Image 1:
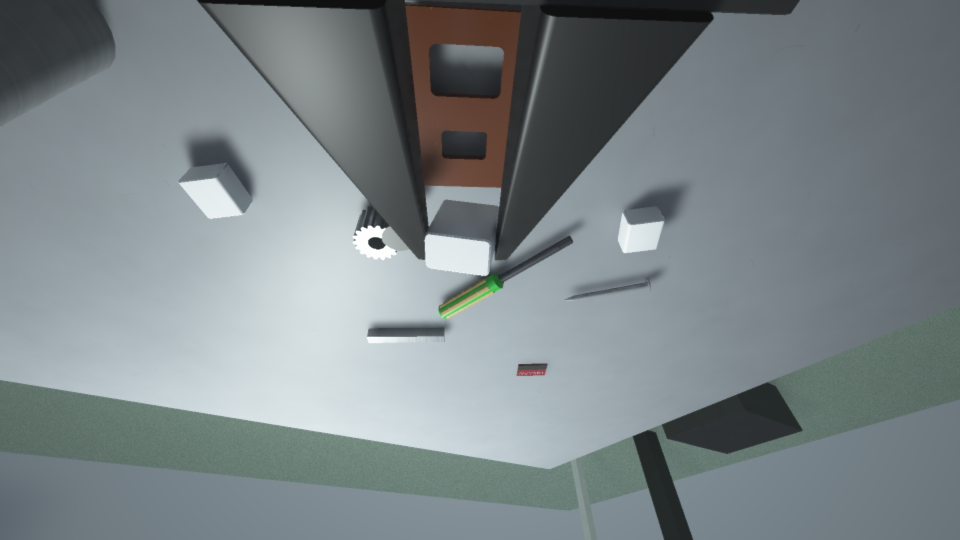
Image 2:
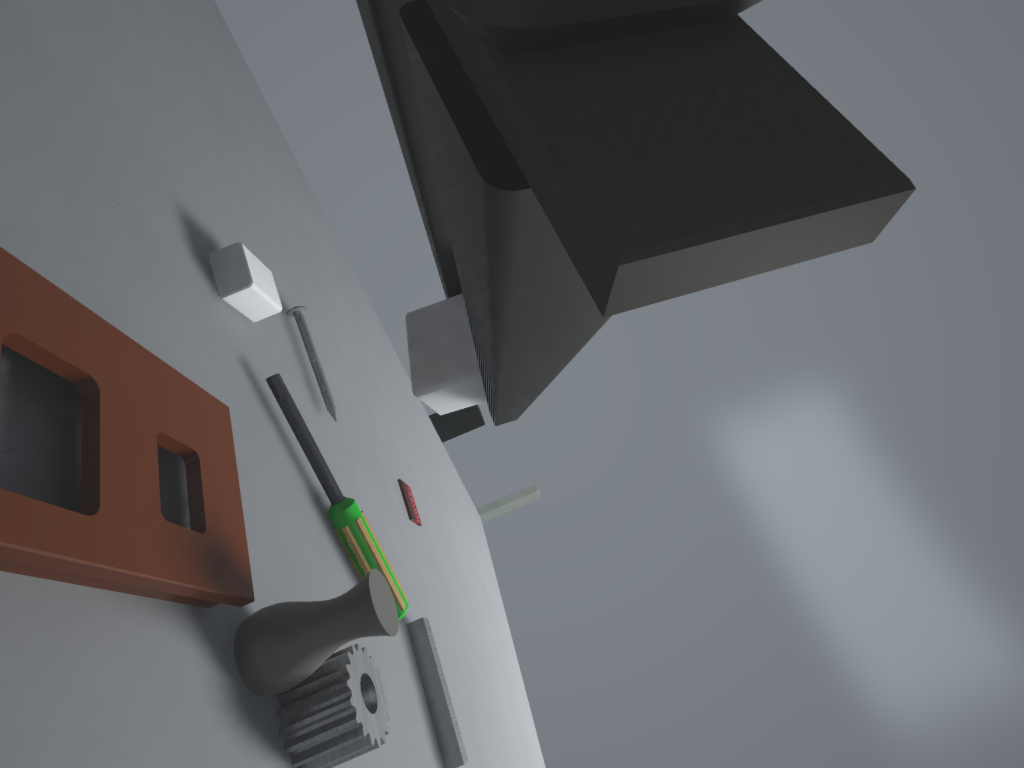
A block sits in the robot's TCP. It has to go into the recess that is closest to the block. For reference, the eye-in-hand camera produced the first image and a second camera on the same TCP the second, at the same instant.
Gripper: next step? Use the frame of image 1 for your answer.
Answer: Swing the block's rear end 11° right and 11° away from the camera, pivoting on its leading end. Shift the block 2 mm left and 4 mm away from the camera. Then slide it straight in.
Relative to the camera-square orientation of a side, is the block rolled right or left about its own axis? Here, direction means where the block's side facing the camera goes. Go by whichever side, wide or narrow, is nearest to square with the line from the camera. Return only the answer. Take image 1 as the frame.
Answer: left
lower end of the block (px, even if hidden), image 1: (470, 219)
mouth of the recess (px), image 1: (464, 145)
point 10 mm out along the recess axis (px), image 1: (464, 155)
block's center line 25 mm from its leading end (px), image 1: (458, 252)
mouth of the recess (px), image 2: (181, 482)
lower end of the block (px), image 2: (422, 364)
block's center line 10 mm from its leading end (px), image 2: (458, 353)
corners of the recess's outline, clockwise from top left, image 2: (156, 429), (199, 452), (207, 535), (161, 519)
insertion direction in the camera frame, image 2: [-0.92, 0.39, -0.03]
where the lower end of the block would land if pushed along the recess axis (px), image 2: (170, 469)
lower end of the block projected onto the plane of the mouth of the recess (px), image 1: (468, 139)
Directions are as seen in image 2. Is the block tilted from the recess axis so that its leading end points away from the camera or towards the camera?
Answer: away
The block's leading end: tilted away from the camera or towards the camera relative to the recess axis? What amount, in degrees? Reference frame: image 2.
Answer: away, 15°
